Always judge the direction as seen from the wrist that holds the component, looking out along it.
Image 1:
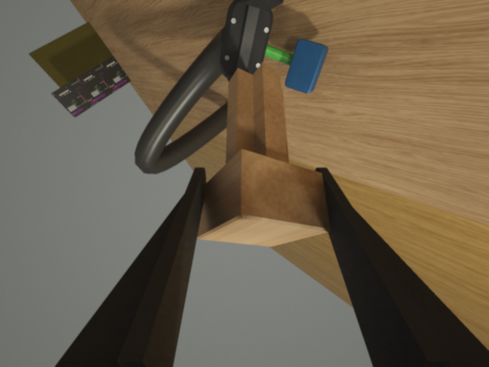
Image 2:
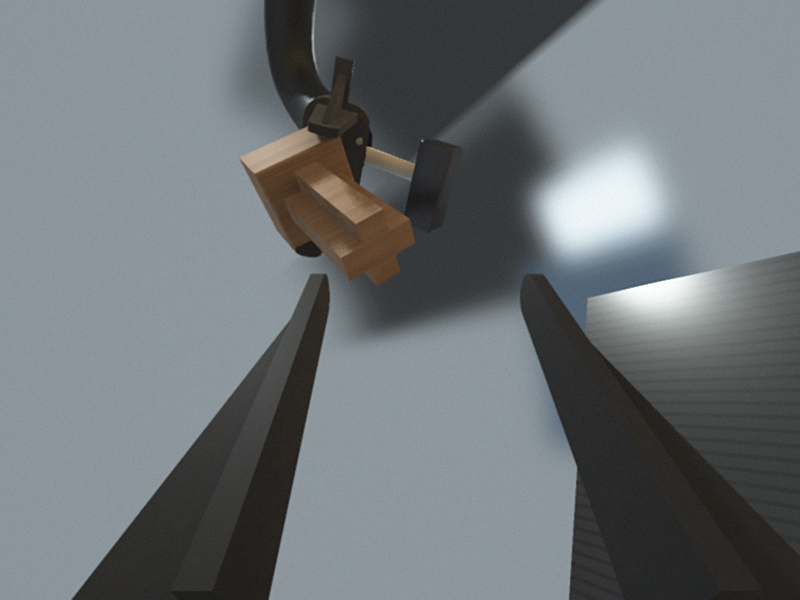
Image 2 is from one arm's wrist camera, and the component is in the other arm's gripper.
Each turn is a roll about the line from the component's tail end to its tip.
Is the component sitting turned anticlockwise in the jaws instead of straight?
no
